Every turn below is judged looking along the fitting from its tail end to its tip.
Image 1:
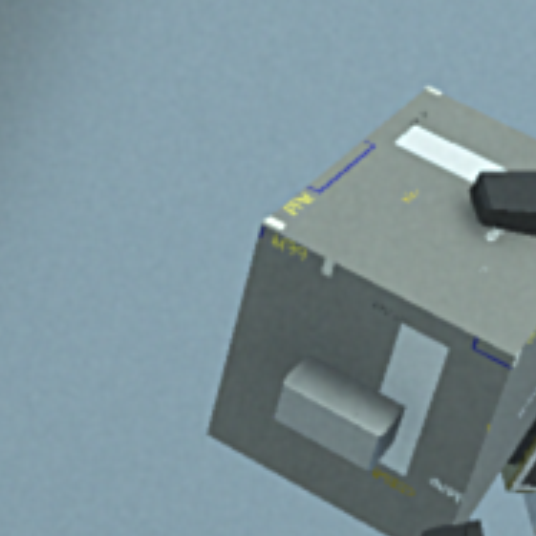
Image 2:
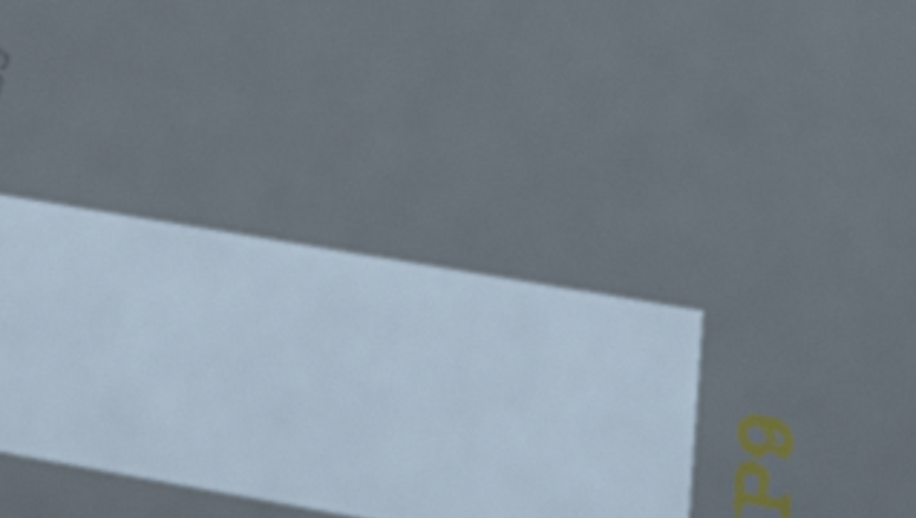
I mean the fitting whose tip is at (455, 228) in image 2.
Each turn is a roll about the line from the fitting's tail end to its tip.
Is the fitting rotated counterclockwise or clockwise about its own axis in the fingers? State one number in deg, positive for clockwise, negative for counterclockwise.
9
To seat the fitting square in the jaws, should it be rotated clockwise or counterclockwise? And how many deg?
counterclockwise, 9°
